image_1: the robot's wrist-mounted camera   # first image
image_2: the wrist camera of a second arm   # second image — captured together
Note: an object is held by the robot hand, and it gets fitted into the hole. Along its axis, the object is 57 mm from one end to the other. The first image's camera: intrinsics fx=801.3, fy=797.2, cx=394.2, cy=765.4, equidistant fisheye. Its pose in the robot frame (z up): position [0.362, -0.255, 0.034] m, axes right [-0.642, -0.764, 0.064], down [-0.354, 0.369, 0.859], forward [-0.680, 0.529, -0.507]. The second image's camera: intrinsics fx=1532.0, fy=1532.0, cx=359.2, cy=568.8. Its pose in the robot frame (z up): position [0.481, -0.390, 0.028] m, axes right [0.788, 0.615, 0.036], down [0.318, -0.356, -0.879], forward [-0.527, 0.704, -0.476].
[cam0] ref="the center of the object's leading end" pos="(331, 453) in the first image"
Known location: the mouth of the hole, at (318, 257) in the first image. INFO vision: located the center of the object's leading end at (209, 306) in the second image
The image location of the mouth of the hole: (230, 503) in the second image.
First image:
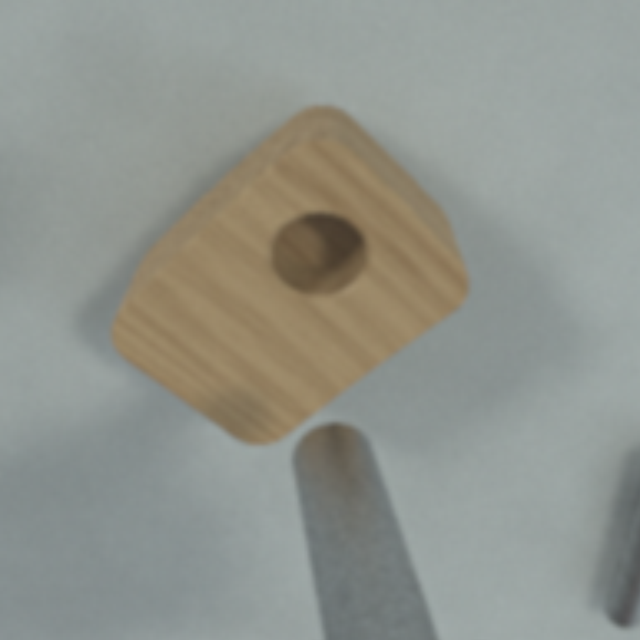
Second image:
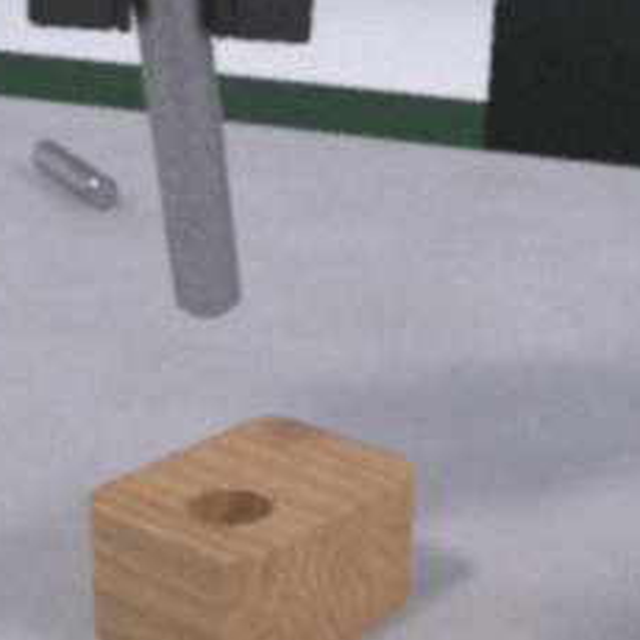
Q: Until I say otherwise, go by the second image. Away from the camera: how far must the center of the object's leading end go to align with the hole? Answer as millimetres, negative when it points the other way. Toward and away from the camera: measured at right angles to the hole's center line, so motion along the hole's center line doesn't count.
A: -18
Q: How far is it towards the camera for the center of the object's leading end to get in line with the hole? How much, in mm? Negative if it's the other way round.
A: 18
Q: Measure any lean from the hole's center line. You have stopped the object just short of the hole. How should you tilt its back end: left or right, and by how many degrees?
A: Right, 6°
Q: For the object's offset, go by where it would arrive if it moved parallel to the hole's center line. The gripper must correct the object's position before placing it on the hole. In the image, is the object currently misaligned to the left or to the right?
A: To the left
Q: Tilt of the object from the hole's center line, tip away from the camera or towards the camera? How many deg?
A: Away, 9°
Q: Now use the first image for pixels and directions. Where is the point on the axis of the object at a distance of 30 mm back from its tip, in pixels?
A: (365, 583)
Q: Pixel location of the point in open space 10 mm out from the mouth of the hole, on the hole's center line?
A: (318, 282)
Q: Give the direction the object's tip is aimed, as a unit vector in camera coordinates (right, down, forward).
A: [-0.18, -0.77, 0.61]
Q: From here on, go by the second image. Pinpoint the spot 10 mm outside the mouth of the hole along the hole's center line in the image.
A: (230, 448)
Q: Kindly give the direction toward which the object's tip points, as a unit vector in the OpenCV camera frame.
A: [0.06, 0.79, 0.61]
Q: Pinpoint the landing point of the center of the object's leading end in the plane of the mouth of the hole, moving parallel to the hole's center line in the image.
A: (211, 459)
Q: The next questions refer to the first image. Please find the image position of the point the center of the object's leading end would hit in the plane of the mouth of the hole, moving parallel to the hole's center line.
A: (330, 355)
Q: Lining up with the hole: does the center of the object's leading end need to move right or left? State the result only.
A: Left
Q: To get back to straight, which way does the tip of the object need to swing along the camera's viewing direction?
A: Toward the camera
